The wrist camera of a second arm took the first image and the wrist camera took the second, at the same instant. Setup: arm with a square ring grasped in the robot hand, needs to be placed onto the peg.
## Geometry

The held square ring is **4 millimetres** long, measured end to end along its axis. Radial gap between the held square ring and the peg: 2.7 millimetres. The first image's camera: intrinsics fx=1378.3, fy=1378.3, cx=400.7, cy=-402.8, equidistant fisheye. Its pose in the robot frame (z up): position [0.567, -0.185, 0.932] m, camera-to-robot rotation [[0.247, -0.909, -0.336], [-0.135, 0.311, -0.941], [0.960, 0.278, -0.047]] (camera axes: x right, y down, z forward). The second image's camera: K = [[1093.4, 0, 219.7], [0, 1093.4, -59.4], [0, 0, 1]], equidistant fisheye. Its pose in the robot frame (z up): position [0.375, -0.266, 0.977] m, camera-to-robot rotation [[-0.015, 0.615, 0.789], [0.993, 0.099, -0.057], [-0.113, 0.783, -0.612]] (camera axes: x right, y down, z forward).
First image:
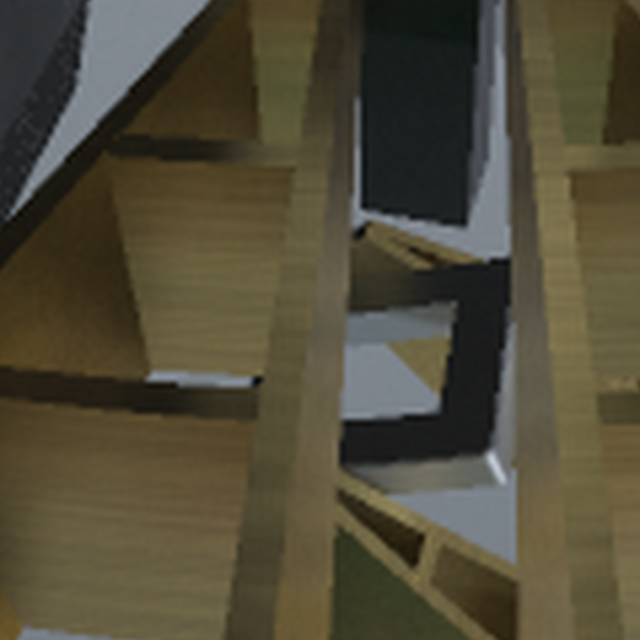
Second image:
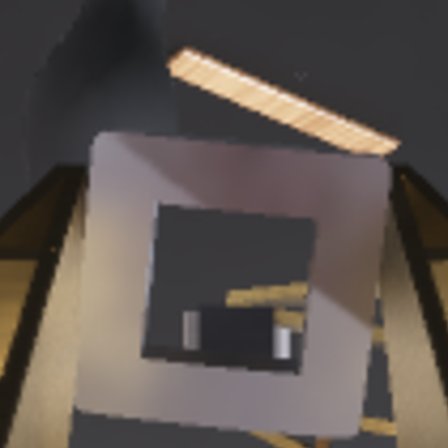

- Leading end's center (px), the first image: (375,363)
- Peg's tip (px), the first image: (425,185)
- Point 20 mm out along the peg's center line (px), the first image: (419,345)
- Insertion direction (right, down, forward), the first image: [0.02, -0.95, -0.32]
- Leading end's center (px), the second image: (229,279)
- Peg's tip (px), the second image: (236,342)
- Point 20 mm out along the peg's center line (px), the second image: (237,328)
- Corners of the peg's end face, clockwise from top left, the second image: (198,304), (275,304), (275,380), (197,380)
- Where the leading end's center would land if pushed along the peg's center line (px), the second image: (230,305)
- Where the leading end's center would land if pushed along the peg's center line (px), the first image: (377,170)
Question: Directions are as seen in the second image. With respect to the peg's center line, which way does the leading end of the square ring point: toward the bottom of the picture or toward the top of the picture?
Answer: Up
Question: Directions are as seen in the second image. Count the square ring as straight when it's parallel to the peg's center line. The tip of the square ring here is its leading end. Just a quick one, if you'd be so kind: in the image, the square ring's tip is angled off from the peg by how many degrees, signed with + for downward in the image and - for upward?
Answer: -20.1°
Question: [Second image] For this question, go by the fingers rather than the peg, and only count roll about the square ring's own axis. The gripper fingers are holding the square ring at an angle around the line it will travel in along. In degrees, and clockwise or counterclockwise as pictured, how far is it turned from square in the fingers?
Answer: 5.6 degrees, clockwise
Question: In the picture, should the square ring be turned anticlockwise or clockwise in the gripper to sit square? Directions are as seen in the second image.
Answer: anticlockwise
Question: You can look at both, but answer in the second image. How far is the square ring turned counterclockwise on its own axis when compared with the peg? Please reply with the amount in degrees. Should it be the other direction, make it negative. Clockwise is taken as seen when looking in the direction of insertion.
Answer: -5.8
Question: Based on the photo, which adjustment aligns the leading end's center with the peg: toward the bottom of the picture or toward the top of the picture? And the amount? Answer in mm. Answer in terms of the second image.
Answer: 4.1 mm down
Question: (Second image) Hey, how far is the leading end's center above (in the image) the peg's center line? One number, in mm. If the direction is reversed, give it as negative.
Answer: 4.1
